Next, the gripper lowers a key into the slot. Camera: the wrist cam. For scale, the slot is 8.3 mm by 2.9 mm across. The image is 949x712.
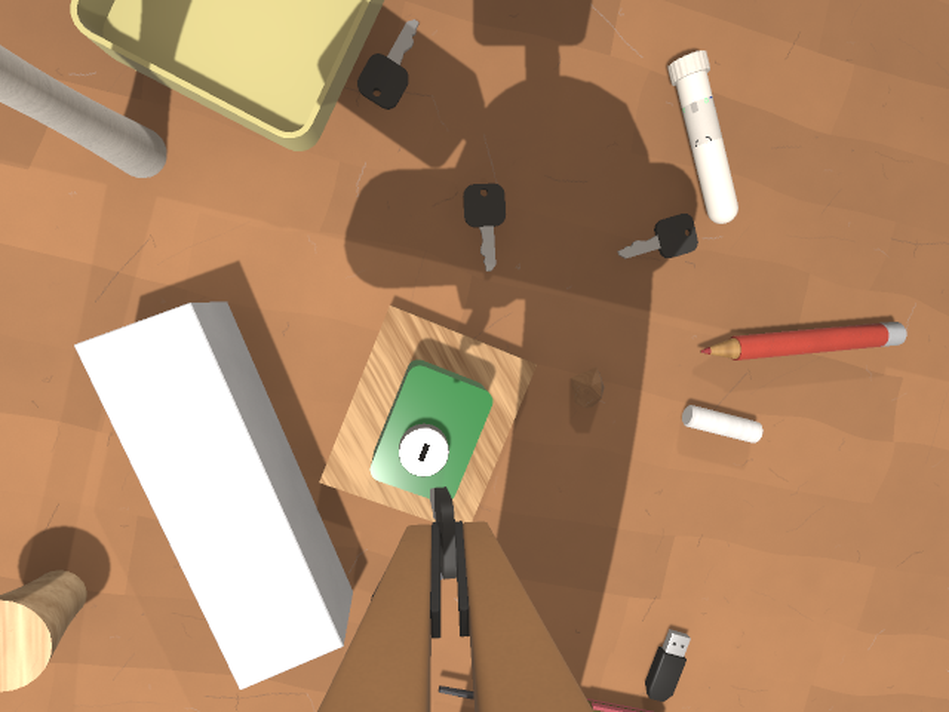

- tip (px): [433, 497]
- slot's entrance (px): [424, 452]
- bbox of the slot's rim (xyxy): [417, 442, 430, 462]
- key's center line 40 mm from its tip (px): [447, 540]
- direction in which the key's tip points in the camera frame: [-0.17, -0.02, 0.99]
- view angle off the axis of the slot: 16°
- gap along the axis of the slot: 62.5 mm
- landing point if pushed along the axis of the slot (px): [426, 447]
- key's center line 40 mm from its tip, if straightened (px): [441, 552]

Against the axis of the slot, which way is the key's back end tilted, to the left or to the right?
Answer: right

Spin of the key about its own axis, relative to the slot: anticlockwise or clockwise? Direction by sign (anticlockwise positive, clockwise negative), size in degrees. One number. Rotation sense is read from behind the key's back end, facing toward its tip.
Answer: 24

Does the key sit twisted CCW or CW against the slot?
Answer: It sits twisted 24° CCW.

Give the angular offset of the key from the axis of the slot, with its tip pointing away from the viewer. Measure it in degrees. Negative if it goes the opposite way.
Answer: 4

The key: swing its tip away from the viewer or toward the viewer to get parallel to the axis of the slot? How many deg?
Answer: toward, 4°

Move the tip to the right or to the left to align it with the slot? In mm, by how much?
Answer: left, 1.2 mm

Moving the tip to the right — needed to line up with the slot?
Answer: no

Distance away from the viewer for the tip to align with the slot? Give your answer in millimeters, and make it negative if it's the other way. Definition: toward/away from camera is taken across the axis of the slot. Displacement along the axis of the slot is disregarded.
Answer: 2.2

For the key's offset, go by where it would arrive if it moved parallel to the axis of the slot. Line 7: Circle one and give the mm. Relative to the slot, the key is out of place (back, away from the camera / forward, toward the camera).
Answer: Forward, toward the camera, 2.2 mm
